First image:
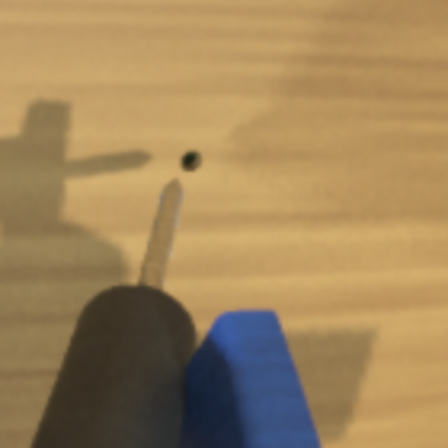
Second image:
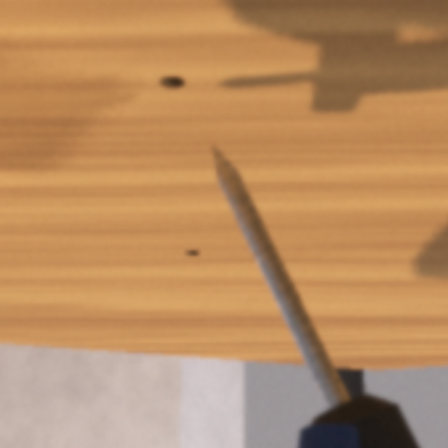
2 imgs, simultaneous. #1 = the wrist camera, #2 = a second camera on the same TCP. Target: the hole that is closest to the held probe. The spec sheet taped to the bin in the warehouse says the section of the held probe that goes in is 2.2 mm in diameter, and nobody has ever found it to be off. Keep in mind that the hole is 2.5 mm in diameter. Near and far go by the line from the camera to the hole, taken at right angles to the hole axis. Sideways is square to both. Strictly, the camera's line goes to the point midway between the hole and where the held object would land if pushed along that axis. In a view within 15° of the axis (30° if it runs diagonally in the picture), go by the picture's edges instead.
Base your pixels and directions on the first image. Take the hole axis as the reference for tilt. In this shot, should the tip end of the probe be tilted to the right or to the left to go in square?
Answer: It should be tilted to the left.
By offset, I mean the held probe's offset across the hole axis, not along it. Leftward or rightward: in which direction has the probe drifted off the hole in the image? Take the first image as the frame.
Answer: Leftward
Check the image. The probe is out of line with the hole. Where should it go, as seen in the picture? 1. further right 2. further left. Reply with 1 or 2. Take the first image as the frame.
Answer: 1
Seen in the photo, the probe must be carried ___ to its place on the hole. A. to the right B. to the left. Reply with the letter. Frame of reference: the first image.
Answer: A
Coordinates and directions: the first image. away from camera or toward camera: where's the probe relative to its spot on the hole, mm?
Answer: toward camera, 3.3 mm
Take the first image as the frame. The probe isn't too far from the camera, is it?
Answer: No, it isn't.
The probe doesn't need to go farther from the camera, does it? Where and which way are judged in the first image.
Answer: Yes, it does.
